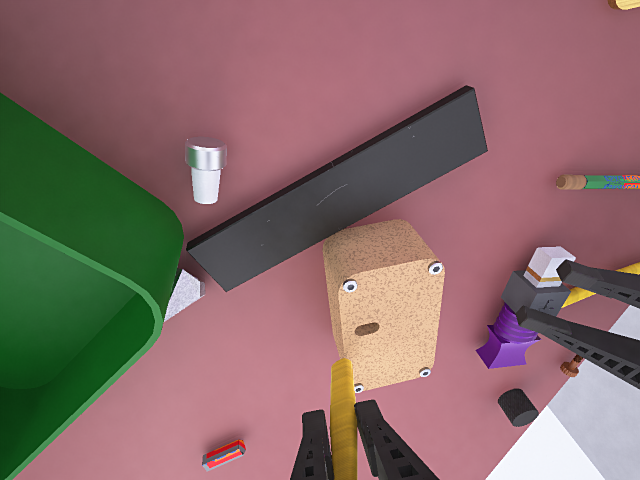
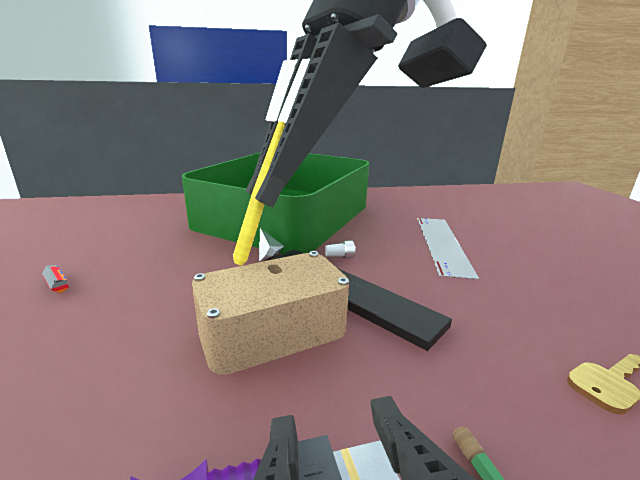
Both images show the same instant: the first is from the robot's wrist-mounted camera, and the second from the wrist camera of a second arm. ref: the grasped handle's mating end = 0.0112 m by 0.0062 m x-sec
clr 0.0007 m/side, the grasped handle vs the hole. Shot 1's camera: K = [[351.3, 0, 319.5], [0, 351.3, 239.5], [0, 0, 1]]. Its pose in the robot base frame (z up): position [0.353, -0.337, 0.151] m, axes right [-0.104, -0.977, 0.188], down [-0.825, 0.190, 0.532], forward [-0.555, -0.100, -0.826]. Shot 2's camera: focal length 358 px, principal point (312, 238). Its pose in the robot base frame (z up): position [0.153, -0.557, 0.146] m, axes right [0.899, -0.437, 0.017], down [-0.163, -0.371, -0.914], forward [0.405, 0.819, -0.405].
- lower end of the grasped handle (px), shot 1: (341, 362)
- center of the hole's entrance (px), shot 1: (367, 329)
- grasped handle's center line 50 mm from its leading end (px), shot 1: (343, 431)
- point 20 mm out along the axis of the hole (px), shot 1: (380, 362)
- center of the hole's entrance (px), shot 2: (274, 269)
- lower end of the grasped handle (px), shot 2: (238, 263)
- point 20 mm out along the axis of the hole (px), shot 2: (273, 240)
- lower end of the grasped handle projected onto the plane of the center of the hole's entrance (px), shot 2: (238, 265)
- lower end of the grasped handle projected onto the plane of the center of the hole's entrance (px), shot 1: (341, 361)

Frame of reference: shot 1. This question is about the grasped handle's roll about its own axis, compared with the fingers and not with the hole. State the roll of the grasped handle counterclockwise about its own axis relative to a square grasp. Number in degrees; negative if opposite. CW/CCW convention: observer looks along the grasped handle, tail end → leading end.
18.6

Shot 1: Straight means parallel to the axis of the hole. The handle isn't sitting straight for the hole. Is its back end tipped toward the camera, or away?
Toward

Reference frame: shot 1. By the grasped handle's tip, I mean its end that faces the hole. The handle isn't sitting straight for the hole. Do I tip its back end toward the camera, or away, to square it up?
Away

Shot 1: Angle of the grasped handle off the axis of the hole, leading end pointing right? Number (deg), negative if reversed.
6.0

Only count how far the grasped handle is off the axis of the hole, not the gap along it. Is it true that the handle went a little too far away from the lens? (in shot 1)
Yes

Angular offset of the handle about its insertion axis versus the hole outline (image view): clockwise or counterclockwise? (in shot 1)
counterclockwise

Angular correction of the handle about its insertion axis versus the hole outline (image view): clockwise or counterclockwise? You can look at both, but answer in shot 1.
clockwise

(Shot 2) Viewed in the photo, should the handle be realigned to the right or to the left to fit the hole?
Right

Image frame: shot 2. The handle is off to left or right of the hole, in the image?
Left
